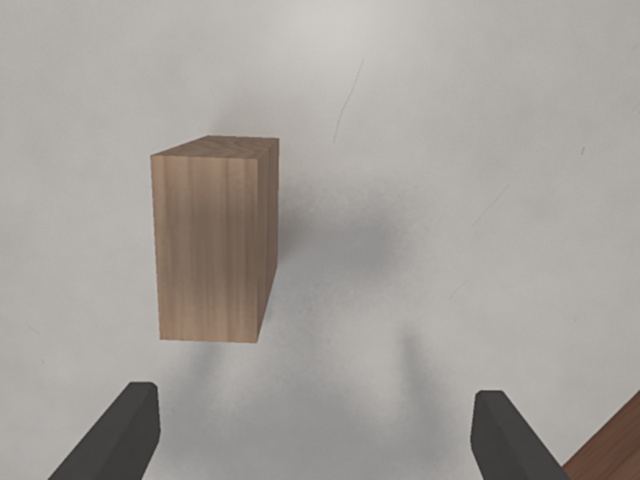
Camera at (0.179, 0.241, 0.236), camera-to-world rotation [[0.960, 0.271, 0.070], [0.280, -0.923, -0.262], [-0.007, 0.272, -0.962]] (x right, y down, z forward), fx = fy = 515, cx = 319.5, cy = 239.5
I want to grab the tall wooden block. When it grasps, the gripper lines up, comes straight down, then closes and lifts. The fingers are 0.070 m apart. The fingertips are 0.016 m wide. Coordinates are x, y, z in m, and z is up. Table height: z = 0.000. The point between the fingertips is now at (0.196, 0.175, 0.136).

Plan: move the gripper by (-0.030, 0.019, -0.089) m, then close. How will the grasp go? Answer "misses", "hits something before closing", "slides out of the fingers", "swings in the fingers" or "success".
success

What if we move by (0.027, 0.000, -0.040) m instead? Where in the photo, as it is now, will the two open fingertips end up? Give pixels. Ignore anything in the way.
(287, 353) and (519, 359)

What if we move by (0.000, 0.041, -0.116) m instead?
(263, 164) and (430, 168)

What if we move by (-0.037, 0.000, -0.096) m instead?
(143, 245) and (319, 249)

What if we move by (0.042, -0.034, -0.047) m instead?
(305, 443) and (514, 448)

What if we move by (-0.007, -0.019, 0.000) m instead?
(113, 469) and (414, 476)

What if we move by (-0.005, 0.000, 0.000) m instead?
(138, 404) and (452, 412)
